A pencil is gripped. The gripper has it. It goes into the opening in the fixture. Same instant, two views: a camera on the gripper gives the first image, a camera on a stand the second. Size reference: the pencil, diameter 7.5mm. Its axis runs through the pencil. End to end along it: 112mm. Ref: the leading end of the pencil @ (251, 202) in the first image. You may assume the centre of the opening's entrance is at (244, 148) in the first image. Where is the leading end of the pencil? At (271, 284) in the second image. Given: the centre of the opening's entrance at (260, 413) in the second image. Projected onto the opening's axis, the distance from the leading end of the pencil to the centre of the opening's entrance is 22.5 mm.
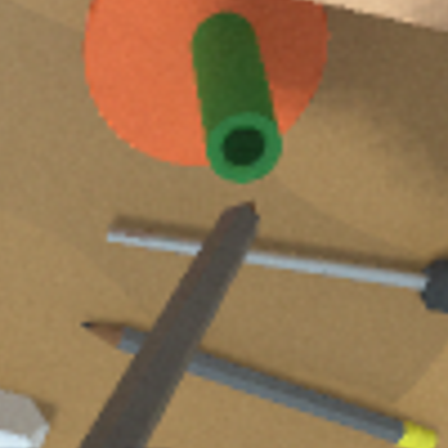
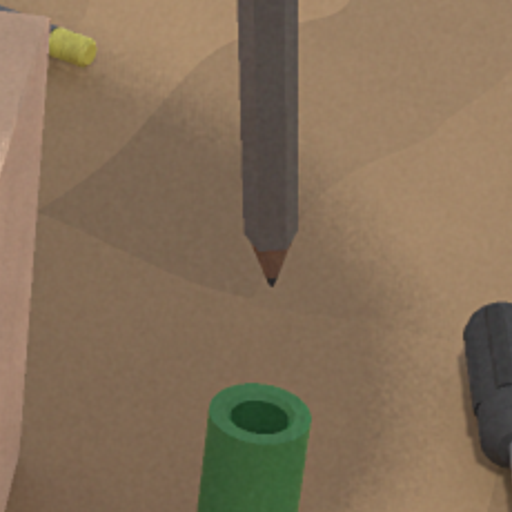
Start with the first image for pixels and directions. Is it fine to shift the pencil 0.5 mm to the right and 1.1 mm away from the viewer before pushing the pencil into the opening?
Not yet. Swing the pencil's back end 14° to the right and 14° away from the viewer, pivoting on its leading end. Then make that move, and guide it straight in.
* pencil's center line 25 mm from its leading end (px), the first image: (224, 251)
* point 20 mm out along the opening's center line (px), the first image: (254, 199)
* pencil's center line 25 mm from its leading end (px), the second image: (269, 164)
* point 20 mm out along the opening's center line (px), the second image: (275, 296)
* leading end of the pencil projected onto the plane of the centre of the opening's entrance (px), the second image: (254, 416)
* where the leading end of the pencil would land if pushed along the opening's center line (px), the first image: (240, 144)
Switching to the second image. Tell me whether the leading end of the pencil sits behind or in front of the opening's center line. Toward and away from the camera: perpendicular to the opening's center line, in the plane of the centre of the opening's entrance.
in front
